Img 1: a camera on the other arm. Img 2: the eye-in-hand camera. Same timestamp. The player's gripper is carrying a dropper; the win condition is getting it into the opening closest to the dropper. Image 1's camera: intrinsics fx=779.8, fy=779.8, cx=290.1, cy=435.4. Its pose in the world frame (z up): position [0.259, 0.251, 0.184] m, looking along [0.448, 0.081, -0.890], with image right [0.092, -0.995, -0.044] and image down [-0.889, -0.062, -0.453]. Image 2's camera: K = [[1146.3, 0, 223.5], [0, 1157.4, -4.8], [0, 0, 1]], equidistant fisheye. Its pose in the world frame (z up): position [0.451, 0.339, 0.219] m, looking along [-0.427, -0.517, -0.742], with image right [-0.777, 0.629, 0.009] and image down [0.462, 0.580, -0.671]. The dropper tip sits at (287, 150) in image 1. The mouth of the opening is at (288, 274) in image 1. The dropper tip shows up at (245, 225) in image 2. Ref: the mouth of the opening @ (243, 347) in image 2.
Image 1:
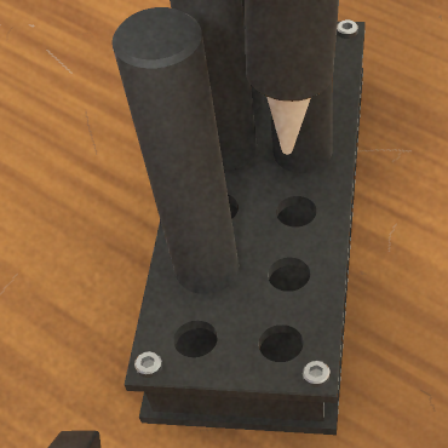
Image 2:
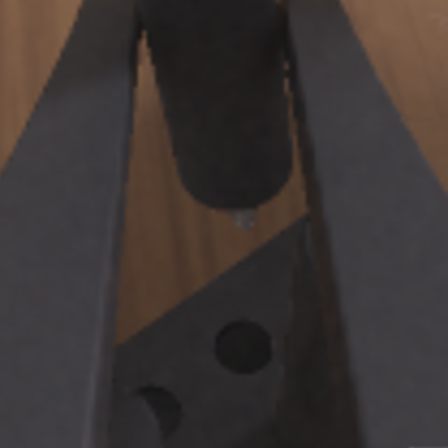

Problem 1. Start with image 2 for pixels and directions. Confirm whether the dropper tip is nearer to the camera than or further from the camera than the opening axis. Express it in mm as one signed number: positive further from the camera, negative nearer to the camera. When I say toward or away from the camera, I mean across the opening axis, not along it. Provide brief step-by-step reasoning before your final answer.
Image 2: bottom at (245, 225), opening at (243, 347)
Image 1: bottom at (287, 150), opening at (288, 274)
Let g be the gap along the axis, d the offset away from image 2's camera, and s the offset to the right in image 2
s ≈ -0.7 mm
In image 2 it looks 19.1 mm out along the axis: 0.42 g + 0.91 d = 19.1
In image 1 it looks 25.9 mm out along the axis: 0.63 g - 0.6 d - 0.49 s = 25.9
Solving: g = 42.1 mm, d = 1.6 mm
Answer: 1.6
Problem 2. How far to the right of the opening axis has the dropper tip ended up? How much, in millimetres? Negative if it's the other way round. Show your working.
Bottom at (245, 225), opening at (243, 347)
Gap along the axis ≈ 42.3 mm
Pushed straight in, it lands at (240, 339)
Its miss has a component of 3.8 px to the left
Scale that way ≈ 5.32 px/mm
Offset = 3.8 / 5.32 = 0.7 mm
Answer: -0.7
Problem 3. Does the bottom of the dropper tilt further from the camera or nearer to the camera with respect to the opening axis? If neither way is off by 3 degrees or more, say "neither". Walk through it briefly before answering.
If it were straight, the dropper would be seen about 31° from end-on
It's seen about 31° from end-on
Its tail end leans 31 - 31 = 0°
Answer: neither
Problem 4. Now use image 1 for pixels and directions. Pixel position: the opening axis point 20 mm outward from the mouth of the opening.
(285, 221)
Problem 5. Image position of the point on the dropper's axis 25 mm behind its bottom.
(290, 39)
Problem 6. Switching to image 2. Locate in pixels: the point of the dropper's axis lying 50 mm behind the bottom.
(210, 17)
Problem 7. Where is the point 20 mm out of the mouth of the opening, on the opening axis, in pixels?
(246, 298)
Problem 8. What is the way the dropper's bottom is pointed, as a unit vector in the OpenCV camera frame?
[0.10, 0.66, 0.74]
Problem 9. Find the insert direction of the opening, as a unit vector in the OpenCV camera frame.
[-0.01, 0.67, 0.74]
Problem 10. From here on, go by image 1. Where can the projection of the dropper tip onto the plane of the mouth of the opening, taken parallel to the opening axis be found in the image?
(294, 275)
